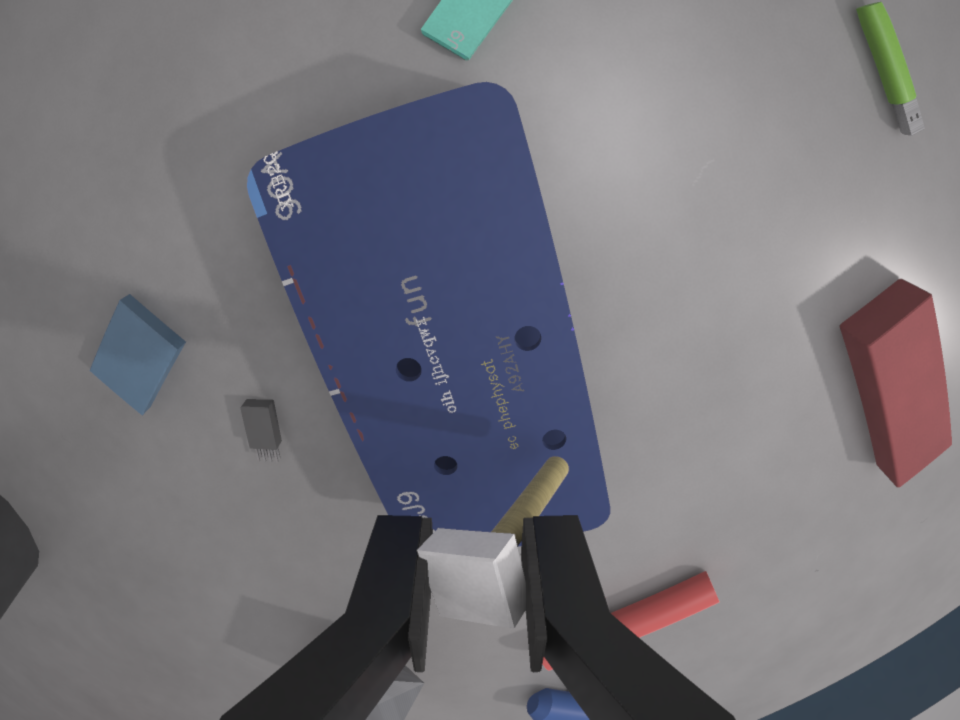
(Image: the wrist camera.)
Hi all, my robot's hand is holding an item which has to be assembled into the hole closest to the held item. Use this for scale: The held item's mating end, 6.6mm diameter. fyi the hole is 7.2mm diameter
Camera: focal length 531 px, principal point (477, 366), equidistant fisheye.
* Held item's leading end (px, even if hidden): (558, 465)
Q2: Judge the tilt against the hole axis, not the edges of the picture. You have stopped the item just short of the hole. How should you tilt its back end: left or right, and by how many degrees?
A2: Right, 24°
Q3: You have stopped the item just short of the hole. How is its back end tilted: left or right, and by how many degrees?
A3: Left, 24°
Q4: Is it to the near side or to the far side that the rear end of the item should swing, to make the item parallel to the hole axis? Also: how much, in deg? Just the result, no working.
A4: 13° to the far side
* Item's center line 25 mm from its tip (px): (522, 514)
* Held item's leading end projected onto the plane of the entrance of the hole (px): (552, 438)
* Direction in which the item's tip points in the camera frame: [0.45, -0.30, 0.84]
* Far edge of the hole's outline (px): (556, 449)
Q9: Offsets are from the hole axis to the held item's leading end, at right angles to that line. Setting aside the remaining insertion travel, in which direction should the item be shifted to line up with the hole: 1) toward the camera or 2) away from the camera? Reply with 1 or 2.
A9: 2
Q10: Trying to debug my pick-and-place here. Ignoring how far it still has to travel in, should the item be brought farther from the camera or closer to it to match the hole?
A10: Farther
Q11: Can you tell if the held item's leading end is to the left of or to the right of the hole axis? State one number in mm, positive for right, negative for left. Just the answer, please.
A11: -0.5
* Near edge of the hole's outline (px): (552, 429)
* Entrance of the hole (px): (554, 439)
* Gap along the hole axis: 13.4 mm
